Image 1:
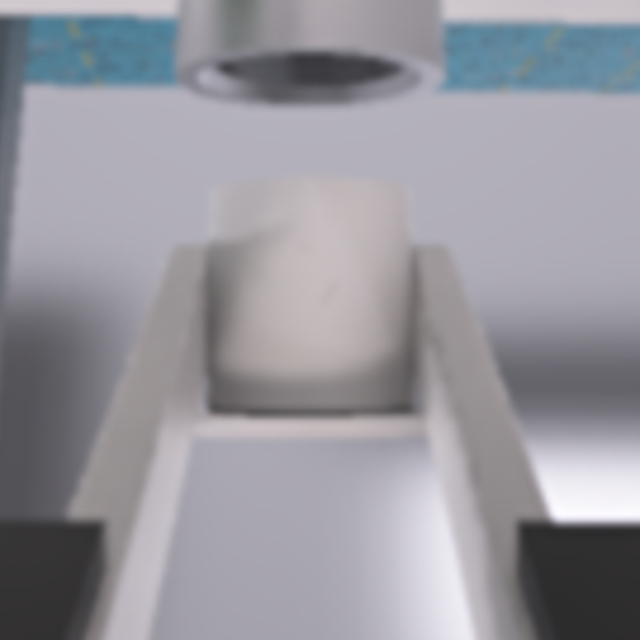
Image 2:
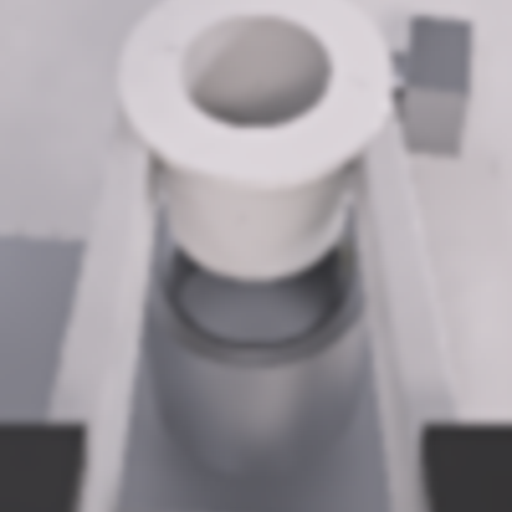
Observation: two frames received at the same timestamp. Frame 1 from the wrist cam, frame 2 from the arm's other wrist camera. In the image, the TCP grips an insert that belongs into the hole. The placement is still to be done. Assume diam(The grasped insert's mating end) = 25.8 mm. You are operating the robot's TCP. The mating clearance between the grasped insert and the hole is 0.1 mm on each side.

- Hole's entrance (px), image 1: (310, 80)
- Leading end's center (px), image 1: (310, 192)
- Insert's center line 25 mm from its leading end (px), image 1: (310, 401)
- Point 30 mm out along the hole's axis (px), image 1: (310, 315)
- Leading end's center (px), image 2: (256, 201)
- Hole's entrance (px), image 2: (256, 260)
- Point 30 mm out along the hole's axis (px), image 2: (255, 134)
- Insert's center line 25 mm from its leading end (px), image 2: (255, 86)
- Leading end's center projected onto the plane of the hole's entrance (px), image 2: (256, 260)
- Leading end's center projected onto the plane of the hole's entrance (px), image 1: (310, 80)
